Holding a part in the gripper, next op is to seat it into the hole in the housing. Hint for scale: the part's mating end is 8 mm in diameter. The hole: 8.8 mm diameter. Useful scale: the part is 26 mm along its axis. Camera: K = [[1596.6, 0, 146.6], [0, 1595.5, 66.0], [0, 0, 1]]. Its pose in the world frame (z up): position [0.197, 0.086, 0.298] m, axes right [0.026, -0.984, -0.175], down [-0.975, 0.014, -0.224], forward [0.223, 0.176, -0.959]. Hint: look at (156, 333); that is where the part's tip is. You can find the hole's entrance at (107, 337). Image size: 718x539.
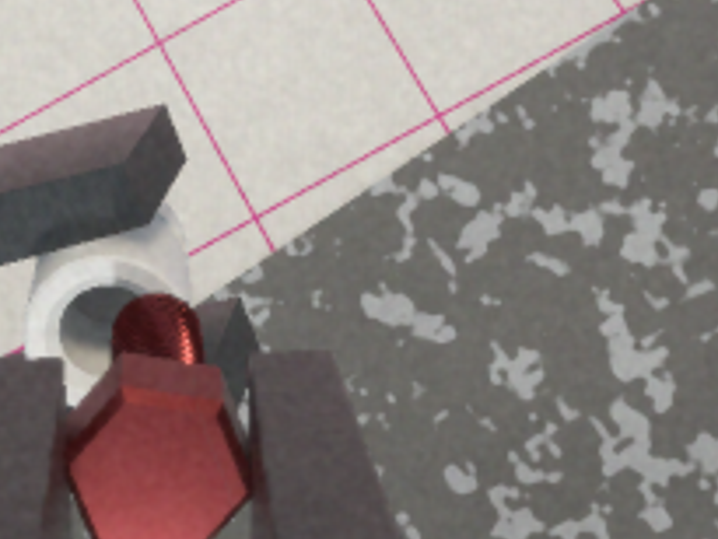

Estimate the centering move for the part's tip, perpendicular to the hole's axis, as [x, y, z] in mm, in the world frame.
[-1.4, 4.3, 0.1]
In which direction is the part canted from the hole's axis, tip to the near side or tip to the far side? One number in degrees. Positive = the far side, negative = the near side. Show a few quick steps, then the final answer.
If it were straight, the part would be seen about 22° from end-on
It's seen about 22° from end-on
Its tail end leans 22 - 22 = 0°
Answer: 0
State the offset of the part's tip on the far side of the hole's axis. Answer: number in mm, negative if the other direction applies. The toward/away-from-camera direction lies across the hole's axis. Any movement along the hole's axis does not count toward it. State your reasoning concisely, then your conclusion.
Tip at (156, 333), hole at (107, 337)
Gap along the axis ≈ 2.6 mm
Pushed straight in, it lands at (156, 322)
Its miss has a component of 16.5 px to the near side
Scale that way ≈ 10.69 px/mm
Offset = 16.5 / 10.69 = 1.5 mm
Answer: -1.5
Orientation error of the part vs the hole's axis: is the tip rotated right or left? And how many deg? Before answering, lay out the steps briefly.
Tip at (156, 333)
20 mm back along its center line: (157, 438)
If it were straight, that would be at (157, 438)
The difference has a component of 0.0 px right
At about 13.56 px/mm, that's 0.0 / 13.56 = 0.0 mm
Its tail end leans asin(0.0 / 20) = 0° that way
Answer: 0°
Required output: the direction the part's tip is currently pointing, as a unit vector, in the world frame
[0.43, 0.16, -0.89]
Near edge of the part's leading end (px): (158, 291)
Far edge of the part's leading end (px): (155, 375)
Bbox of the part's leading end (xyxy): [112, 291, 201, 375]
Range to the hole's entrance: 14.2 cm
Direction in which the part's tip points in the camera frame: [0.00, -0.22, 0.97]
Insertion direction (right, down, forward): [0.00, -0.22, 0.97]
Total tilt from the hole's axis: 0°
